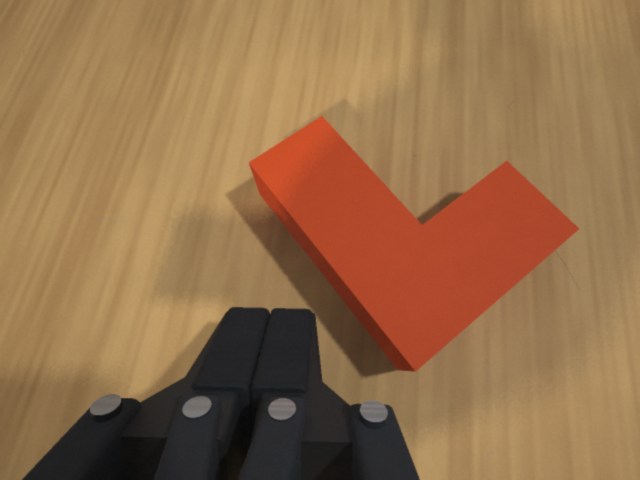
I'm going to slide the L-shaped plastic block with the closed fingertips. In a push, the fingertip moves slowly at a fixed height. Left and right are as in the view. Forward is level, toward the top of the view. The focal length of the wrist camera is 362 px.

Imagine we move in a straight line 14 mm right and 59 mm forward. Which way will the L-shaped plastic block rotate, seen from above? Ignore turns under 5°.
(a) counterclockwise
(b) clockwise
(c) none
b

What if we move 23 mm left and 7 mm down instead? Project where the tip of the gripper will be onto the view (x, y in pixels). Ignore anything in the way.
(193, 347)

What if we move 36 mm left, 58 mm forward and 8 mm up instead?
(157, 143)

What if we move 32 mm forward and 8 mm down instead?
(278, 244)

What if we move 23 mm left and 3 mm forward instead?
(187, 336)
